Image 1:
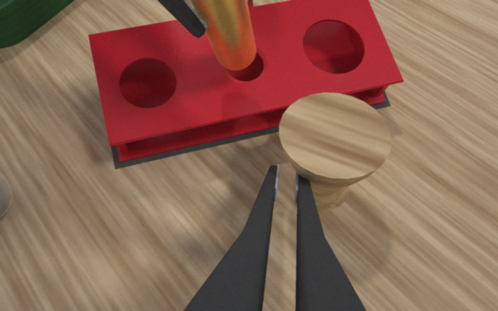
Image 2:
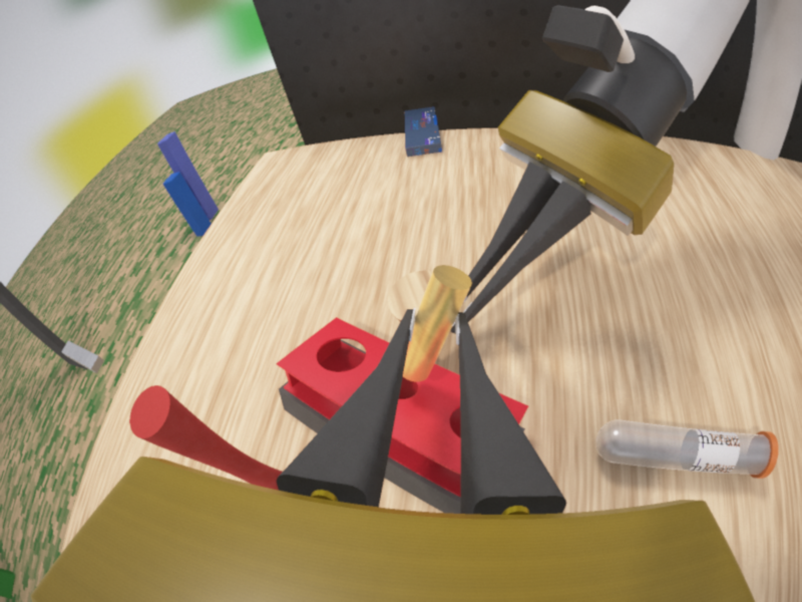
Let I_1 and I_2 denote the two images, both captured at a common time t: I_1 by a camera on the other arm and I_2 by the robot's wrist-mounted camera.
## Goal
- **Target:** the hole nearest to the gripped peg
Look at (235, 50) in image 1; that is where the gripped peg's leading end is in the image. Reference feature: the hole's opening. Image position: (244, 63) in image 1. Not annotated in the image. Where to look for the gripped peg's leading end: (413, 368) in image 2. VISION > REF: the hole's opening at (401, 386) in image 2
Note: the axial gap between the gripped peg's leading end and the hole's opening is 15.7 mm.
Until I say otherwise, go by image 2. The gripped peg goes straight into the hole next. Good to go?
Not yet. Tilt the gripped peg's rear end 15.2° to the left, pivoting on its leading end. Move the gripped peg 6.2 mm to the left and 1.5 mm further from the camera. Then push it straight in.
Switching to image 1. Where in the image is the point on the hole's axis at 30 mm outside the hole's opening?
(251, 23)
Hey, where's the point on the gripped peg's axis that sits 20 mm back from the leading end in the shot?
(229, 30)
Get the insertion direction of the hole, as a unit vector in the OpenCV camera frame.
[-0.10, 0.32, 0.94]
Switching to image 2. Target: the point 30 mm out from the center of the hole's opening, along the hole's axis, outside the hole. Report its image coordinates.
(401, 346)
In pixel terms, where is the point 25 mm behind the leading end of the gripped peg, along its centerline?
(427, 335)
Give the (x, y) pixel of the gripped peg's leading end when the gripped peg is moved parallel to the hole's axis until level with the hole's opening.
(413, 388)
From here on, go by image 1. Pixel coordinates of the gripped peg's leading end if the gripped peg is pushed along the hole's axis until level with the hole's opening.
(233, 69)
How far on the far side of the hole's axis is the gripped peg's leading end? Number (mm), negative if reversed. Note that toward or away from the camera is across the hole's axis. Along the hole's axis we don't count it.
-4.3
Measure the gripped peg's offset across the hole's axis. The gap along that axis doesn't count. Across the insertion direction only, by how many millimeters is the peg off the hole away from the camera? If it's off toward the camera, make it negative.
-4.3 mm
